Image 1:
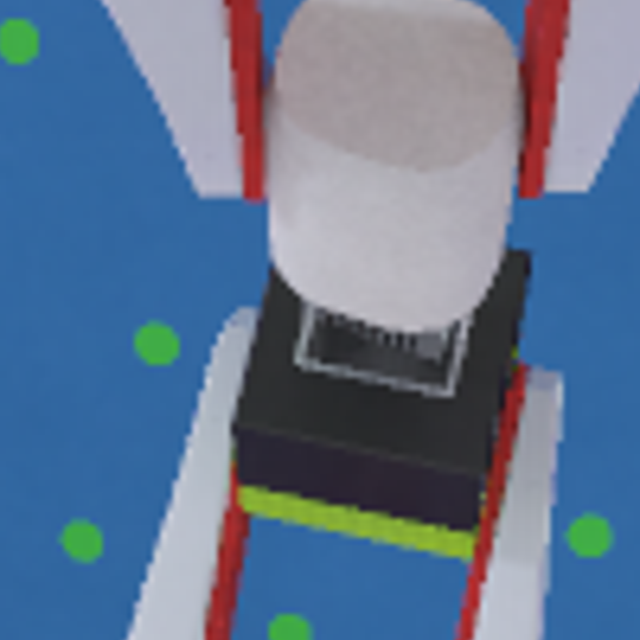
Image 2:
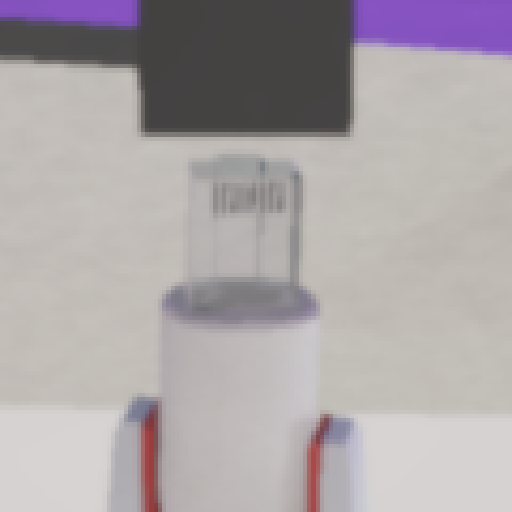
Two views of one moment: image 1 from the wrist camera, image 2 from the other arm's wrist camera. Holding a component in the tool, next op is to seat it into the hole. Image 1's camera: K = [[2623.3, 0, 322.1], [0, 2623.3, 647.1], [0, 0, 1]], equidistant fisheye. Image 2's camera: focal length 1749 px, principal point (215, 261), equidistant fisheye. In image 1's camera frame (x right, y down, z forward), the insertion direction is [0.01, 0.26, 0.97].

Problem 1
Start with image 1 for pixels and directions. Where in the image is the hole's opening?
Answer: (383, 335)

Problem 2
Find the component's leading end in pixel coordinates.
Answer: (383, 303)

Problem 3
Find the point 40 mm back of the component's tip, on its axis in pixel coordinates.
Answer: (395, 98)

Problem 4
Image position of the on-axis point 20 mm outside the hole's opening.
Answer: (385, 238)

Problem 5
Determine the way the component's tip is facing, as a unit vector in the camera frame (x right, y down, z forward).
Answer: [0.00, 0.22, 0.98]

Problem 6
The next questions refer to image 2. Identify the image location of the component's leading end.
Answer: (244, 168)

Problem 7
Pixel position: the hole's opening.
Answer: (244, 105)

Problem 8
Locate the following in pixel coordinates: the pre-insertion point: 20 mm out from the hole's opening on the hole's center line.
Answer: (242, 281)

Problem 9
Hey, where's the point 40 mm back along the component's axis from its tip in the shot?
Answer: (234, 501)

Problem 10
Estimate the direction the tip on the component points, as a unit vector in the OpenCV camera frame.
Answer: [0.02, -0.94, -0.35]

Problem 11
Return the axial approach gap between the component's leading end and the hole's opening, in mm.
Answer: 7.0 mm

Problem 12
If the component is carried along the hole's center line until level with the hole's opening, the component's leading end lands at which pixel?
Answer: (245, 105)

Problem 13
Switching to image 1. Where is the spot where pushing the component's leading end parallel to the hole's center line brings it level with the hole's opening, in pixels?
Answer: (382, 335)

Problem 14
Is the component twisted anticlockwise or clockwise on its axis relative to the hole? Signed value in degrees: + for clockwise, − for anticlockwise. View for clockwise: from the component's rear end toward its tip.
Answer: 6.3

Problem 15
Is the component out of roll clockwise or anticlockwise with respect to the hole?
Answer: clockwise

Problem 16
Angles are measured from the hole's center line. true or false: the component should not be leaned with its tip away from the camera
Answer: true
